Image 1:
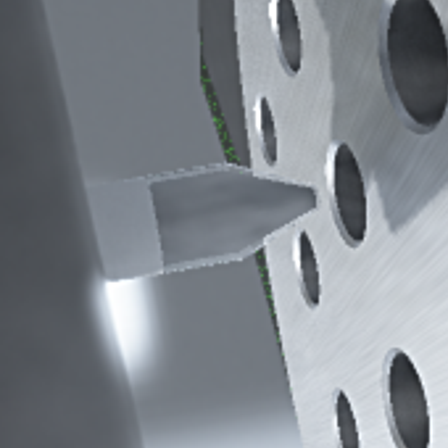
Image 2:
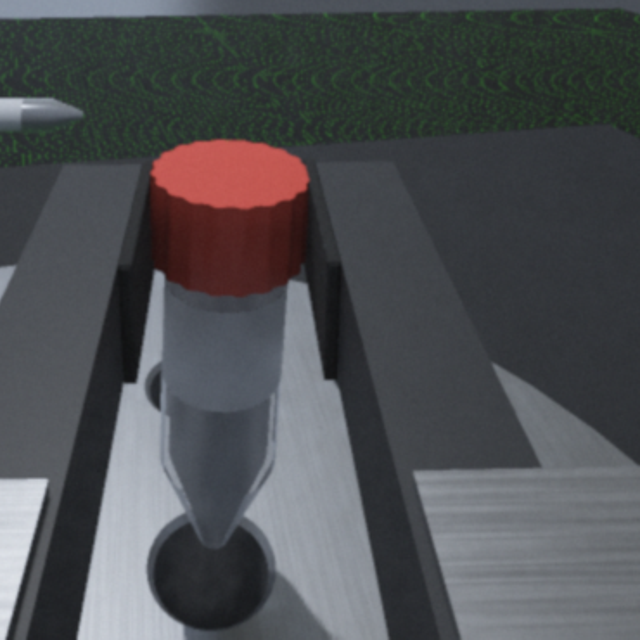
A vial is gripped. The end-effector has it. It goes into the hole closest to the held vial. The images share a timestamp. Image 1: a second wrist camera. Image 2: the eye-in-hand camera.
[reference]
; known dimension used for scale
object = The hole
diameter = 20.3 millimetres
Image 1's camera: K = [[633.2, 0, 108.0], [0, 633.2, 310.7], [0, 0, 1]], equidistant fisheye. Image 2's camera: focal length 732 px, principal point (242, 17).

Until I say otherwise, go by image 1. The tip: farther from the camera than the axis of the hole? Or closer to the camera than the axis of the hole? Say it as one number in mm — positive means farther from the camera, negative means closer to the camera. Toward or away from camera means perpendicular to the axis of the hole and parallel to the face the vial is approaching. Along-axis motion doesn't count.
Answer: -0.2

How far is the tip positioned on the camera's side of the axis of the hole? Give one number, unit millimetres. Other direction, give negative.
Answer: 0.2
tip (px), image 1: (316, 197)
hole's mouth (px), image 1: (345, 193)
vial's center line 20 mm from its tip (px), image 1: (221, 212)
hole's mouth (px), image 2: (211, 564)
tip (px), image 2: (213, 536)
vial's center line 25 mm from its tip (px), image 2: (219, 412)
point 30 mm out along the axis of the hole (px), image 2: (218, 417)
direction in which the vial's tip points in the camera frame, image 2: [-0.05, 0.97, 0.22]
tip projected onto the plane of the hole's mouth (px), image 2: (212, 565)
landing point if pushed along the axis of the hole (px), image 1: (345, 192)
